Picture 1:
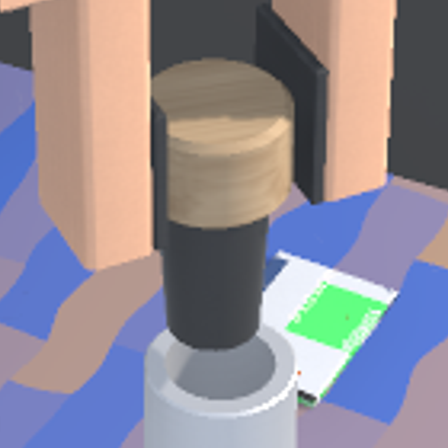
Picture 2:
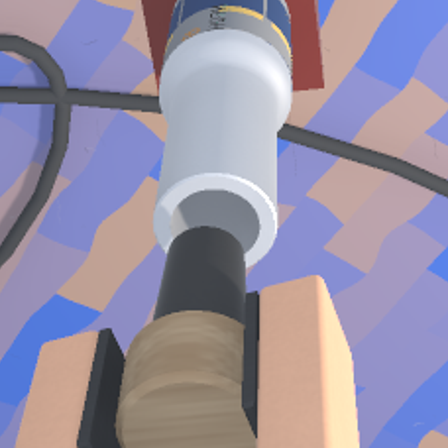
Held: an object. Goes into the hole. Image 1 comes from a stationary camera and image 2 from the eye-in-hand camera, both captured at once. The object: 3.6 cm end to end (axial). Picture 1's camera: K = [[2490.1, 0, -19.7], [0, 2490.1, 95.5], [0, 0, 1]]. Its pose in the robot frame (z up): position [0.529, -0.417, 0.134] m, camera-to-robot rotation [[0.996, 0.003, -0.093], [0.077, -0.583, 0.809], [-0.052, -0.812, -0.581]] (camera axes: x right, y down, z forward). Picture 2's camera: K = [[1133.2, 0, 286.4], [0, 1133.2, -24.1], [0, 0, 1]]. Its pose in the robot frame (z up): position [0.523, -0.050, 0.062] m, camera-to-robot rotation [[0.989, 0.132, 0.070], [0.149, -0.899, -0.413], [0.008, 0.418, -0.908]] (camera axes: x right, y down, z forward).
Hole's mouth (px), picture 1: x=220, y=362
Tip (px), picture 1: x=213, y=320
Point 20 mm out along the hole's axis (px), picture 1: x=221, y=246
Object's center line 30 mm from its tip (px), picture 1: x=213, y=137
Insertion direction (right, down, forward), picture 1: [0.05, 0.81, 0.58]
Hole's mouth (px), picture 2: x=215, y=226
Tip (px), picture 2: x=206, y=257
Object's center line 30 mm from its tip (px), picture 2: x=193, y=401
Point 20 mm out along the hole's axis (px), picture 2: x=208, y=309
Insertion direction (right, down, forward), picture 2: [-0.01, -0.42, 0.91]
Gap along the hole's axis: 7.8 mm
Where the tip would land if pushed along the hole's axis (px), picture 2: x=208, y=227
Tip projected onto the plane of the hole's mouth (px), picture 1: x=212, y=364
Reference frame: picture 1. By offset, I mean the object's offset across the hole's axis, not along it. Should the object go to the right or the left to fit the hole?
It should go to the right.
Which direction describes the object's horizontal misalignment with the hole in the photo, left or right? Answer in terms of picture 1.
Left
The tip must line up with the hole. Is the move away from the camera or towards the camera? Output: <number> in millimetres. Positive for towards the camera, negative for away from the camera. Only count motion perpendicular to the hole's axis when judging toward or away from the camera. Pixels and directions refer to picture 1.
-0.4
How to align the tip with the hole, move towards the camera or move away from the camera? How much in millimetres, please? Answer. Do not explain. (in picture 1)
Away, 0.4 mm
